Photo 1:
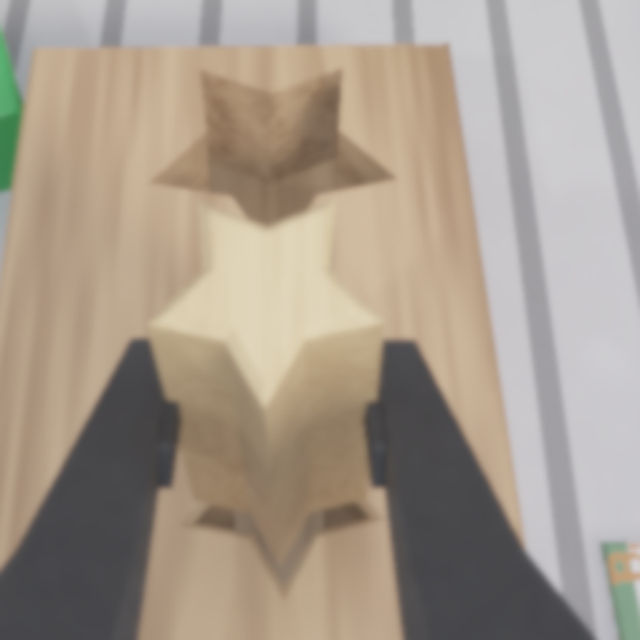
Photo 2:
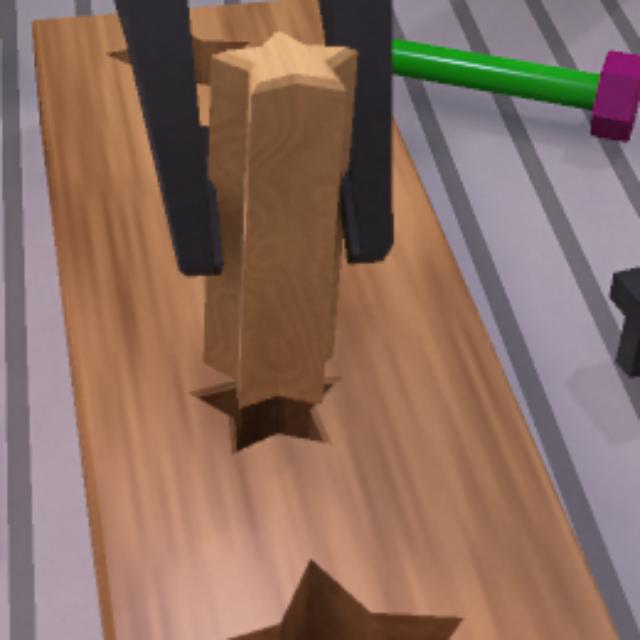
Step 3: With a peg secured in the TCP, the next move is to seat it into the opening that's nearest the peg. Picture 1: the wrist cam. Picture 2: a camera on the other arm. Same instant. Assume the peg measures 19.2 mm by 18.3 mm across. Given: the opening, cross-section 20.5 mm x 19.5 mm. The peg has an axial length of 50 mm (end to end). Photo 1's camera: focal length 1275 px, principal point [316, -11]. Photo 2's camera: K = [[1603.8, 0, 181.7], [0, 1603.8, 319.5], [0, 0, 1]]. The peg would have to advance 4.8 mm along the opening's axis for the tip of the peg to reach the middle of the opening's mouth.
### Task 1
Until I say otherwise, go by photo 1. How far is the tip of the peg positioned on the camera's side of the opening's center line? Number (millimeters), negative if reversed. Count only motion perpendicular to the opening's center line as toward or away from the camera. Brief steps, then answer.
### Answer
Photo 1: leading end at [280, 473], opening at [281, 489]
Photo 2: leading end at [271, 377], opening at [269, 402]
Let g be the gap along the axis, d the offset away from photo 1's camera, and s the offset to the right in photo 1
s ≈ -0.1 mm
In photo 1 it looks 1.6 mm out along the axis: 0.37 g + 0.93 d = 1.6
In photo 2 it looks 3.6 mm out along the axis: 0.73 g - 0.67 d - 0.1 s = 3.6
Solving: g = 4.8 mm, d = -0.2 mm
Final answer: +0.2

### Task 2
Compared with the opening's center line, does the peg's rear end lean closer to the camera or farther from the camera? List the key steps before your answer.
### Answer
If it were straight, the peg would be seen about 23° from end-on
It's seen about 17° from end-on
Its rear end leans 23 - 17 = 6° closer to the camera, so its leading end points farther from the camera
Final answer: closer

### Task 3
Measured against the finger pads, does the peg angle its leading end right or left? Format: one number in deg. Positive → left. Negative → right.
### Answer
-2

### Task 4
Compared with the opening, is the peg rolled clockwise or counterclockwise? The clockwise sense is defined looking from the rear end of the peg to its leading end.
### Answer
clockwise
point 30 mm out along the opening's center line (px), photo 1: [285, 367]
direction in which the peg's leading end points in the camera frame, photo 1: [0.00, 0.61, 0.79]
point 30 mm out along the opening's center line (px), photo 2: [274, 239]
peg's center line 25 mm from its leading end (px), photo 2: [279, 229]
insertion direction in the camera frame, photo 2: [0.01, 0.77, 0.64]
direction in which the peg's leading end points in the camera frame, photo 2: [-0.01, 0.83, 0.56]
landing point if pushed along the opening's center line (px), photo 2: [270, 401]
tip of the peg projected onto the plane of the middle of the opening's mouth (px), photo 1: [280, 490]

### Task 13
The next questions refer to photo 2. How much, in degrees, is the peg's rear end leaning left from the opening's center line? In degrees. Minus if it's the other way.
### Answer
-1

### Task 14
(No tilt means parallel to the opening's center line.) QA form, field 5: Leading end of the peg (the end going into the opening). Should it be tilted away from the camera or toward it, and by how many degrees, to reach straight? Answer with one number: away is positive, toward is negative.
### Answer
6°
